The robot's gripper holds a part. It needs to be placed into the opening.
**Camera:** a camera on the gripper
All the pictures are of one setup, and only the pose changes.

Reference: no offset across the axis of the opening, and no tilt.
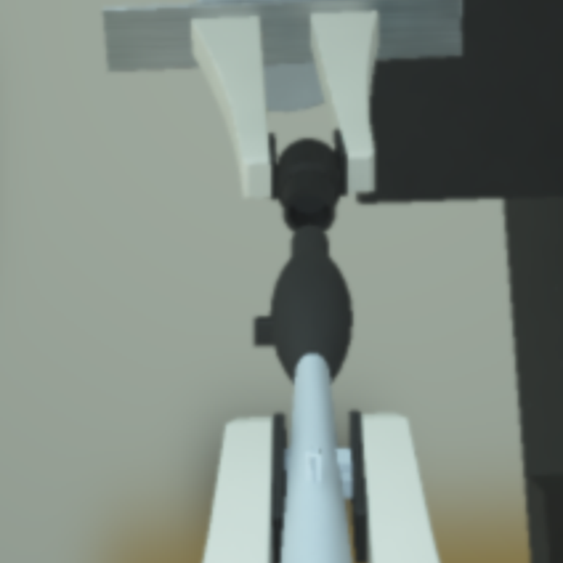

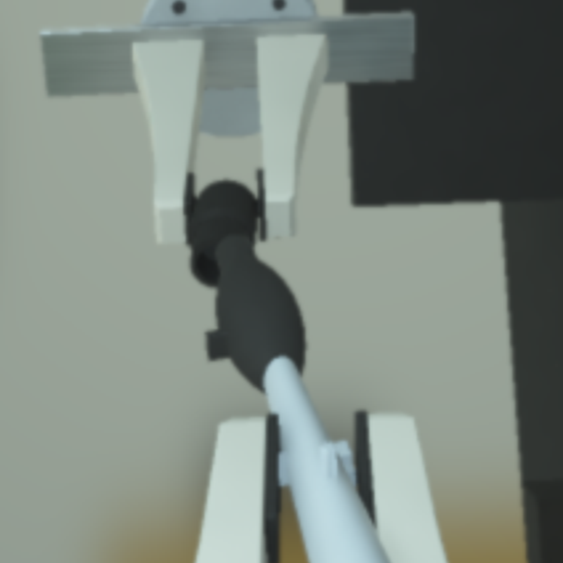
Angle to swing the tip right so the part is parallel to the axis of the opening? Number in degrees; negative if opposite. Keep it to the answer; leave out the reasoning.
14
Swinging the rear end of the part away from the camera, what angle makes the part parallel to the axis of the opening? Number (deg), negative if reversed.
3
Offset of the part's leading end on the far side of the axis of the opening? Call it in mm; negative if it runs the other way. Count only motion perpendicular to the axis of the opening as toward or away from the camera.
-4.1
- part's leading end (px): x=233, y=250

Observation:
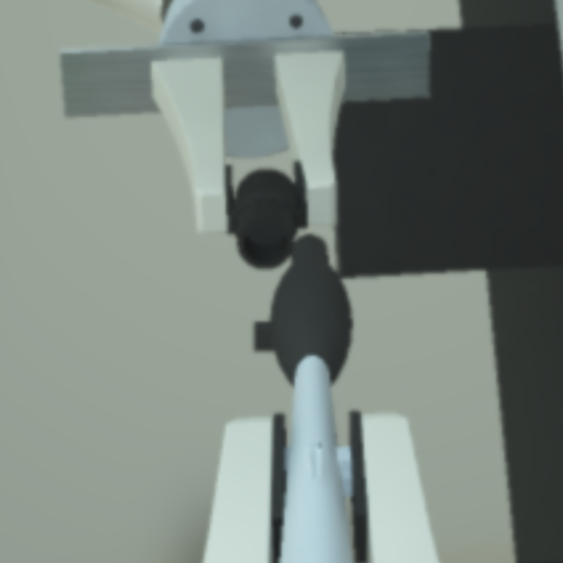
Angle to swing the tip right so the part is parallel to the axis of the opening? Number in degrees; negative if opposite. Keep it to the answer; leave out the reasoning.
-2
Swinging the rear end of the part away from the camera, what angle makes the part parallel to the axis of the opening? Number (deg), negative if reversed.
-2
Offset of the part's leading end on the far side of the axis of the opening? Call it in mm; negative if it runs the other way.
1.6
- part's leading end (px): x=309, y=250
